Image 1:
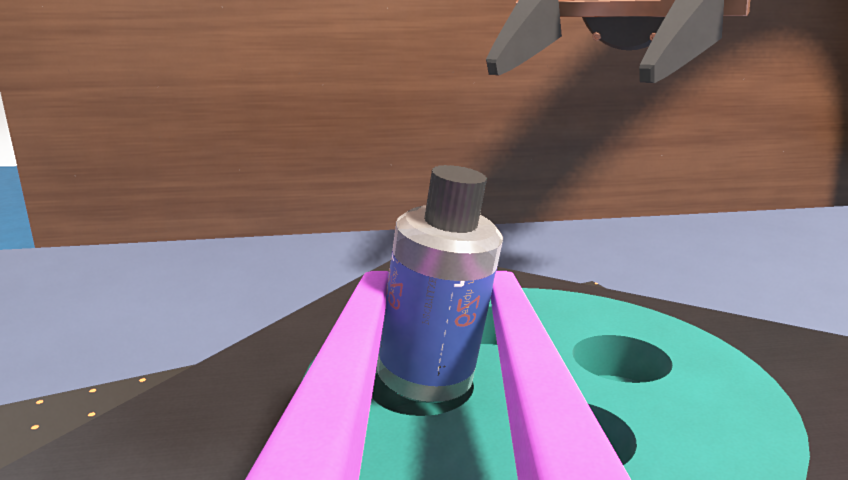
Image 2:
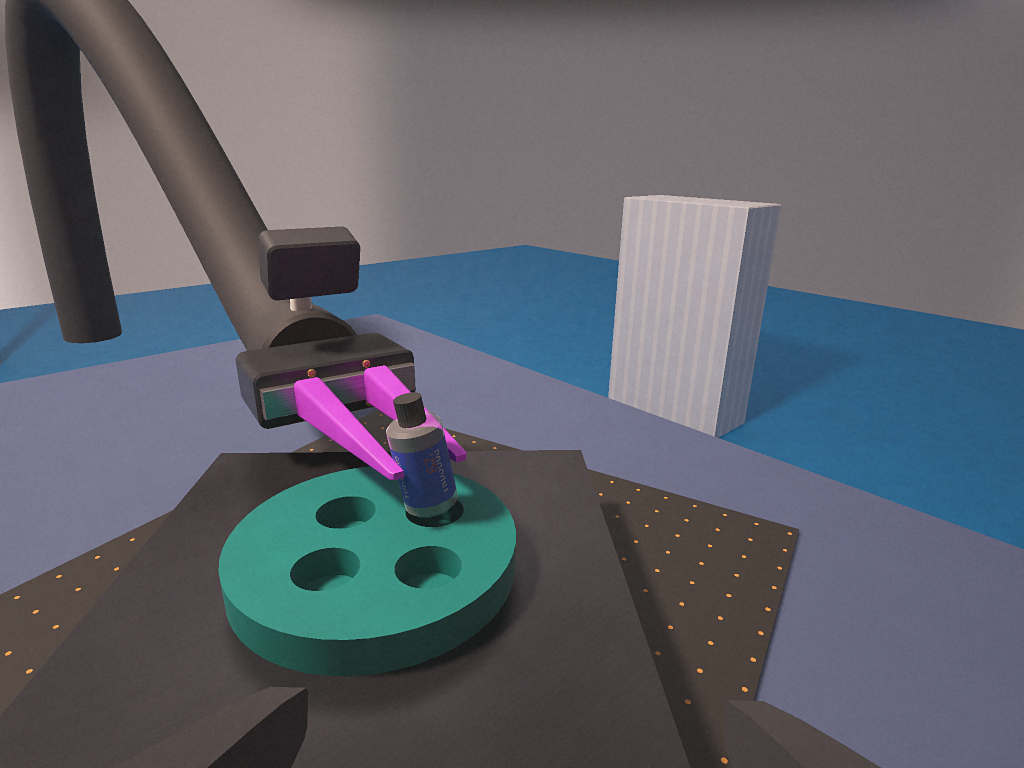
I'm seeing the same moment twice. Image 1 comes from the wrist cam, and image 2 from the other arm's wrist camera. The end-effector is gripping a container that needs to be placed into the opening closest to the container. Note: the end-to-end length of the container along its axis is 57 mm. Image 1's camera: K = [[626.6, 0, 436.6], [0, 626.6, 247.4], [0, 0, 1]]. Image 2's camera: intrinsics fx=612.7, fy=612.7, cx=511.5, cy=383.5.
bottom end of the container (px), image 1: (423, 376)
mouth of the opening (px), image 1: (421, 385)
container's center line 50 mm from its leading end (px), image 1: (454, 201)
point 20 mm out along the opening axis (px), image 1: (421, 318)
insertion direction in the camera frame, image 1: [0.00, 0.94, 0.33]
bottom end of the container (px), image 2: (432, 504)
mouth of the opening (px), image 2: (434, 510)
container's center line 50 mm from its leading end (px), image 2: (410, 411)
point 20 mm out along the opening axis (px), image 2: (433, 474)
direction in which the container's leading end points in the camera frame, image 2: [0.15, 0.92, 0.37]
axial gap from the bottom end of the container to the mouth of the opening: 3.1 mm
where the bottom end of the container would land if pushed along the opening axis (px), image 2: (432, 510)
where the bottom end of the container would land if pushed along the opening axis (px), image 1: (424, 387)

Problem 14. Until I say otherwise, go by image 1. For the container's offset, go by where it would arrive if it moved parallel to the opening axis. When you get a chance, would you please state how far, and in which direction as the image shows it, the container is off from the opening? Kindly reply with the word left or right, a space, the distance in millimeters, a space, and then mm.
right 0.7 mm

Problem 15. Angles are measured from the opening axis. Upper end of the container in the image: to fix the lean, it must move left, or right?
left

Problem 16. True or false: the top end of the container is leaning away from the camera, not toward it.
False

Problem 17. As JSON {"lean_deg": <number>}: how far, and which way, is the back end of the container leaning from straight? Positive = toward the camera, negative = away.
{"lean_deg": 5.0}

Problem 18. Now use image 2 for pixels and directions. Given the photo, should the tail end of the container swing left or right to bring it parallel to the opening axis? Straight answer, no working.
right

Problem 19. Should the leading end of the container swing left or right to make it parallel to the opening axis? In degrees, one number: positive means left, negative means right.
9.9
